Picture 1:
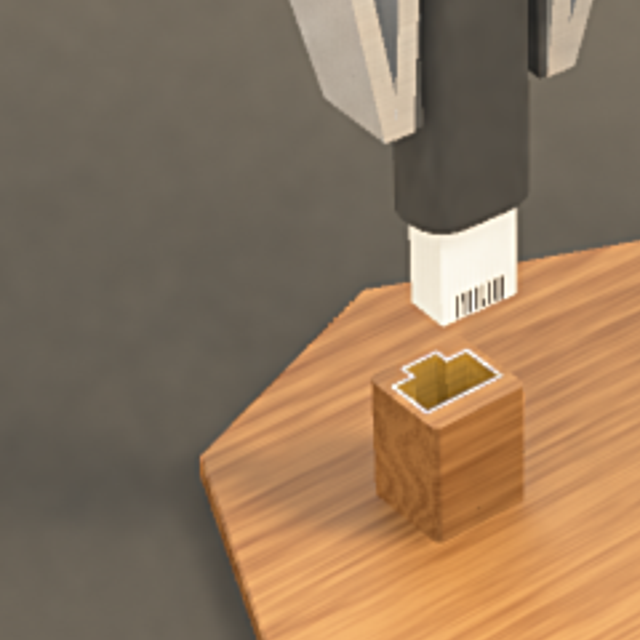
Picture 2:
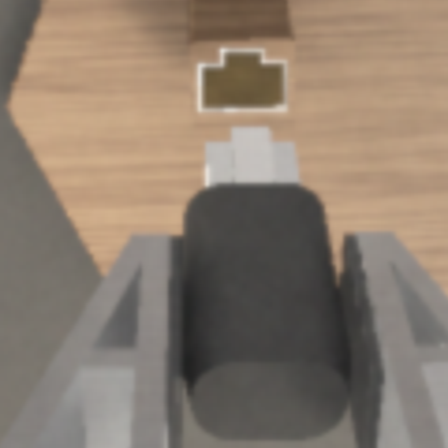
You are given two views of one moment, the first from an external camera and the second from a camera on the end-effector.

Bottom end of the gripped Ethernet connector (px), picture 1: (464, 299)
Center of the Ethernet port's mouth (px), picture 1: (447, 381)
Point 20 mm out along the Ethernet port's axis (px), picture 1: (443, 255)
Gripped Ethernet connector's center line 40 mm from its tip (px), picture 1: (458, 30)
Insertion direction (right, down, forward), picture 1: [0.01, 0.84, 0.53]
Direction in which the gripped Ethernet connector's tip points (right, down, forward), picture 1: [0.01, 0.84, 0.53]
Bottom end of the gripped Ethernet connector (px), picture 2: (249, 162)
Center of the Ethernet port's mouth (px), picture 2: (243, 86)
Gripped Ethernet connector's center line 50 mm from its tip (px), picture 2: (269, 399)
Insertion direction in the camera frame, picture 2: [0.00, -0.34, 0.94]
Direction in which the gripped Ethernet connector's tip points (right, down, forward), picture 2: [0.00, -0.34, 0.94]
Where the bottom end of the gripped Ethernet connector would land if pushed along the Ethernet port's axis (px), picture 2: (244, 111)
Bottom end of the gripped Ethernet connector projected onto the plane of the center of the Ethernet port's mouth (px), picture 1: (466, 395)
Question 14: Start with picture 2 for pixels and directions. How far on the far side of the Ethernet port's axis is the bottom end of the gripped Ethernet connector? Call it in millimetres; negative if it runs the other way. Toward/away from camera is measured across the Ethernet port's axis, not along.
4
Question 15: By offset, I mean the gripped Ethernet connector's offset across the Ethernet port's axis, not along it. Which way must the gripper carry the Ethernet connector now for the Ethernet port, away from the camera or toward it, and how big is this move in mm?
Toward the camera, 4 mm.
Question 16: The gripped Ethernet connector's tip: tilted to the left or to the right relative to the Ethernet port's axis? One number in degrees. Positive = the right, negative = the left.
0
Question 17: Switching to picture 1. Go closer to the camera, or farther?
Farther.
